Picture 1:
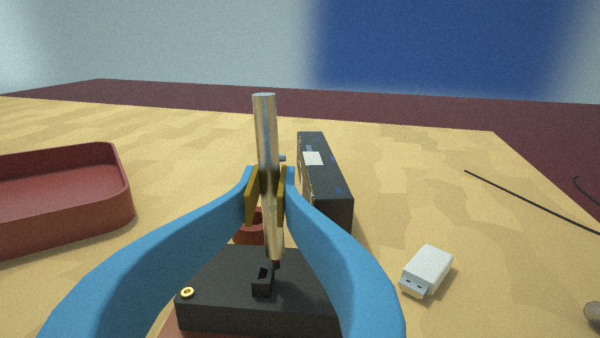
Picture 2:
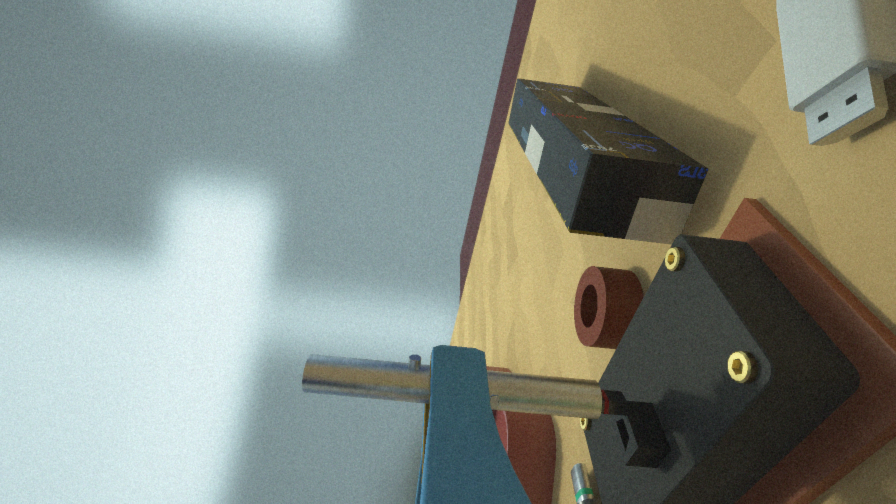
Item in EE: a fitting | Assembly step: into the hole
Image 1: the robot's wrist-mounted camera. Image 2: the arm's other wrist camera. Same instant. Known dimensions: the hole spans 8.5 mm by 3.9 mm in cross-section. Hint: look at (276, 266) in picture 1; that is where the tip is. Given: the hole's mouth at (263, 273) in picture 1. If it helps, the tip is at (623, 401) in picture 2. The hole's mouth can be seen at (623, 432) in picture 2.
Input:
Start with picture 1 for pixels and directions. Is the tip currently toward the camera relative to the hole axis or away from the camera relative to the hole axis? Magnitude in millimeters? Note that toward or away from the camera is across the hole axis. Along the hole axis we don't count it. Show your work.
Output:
Picture 1: tip at (276, 266), hole at (263, 273)
Picture 2: tip at (623, 401), hole at (623, 432)
Let g be the gap along the axis, d the offset away from picture 1's camera, and s the offset to the right in picture 1
s ≈ 6.2 mm
In picture 1 it looks 2.9 mm out along the axis: 0.75 g + 0.66 d - 0.02 s = 2.9
In picture 2 it looks -7.2 mm across the axis (down is positive): -0.72 d - 0.7 s = -7.2
Solving: g = 0.5 mm, d = 4.0 mm
Answer: 4.0 mm away
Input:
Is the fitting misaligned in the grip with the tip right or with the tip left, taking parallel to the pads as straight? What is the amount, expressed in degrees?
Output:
3° right
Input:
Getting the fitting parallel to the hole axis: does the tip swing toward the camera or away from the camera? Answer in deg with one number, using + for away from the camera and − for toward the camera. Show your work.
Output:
If it were straight, the fitting would be seen about 49° from end-on
It's seen about 52° from end-on
Its tail end leans 52 - 49 = 3° away from the camera, so its tip points toward the camera
Answer: 3
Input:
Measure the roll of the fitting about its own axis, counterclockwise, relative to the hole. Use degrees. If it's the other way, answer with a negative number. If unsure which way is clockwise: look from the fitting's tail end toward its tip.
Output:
19
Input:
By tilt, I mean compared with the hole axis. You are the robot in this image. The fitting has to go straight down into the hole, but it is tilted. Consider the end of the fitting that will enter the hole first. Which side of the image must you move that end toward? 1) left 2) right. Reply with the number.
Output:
1
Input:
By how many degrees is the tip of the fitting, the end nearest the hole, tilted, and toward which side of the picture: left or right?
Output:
3° to the right
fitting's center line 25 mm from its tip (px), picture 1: (272, 220)
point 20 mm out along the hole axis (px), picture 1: (261, 237)
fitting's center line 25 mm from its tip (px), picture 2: (525, 392)
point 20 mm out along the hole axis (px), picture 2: (546, 425)
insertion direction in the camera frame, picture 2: [0.99, 0.11, 0.07]
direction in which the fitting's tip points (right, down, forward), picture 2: [1.00, 0.09, 0.01]
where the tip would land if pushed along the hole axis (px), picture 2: (624, 402)
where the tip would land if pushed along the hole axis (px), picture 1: (276, 266)
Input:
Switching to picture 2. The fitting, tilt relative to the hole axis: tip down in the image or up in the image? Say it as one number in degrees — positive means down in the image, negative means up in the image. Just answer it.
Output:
0
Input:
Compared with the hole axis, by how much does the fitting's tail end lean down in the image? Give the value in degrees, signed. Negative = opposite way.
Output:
0
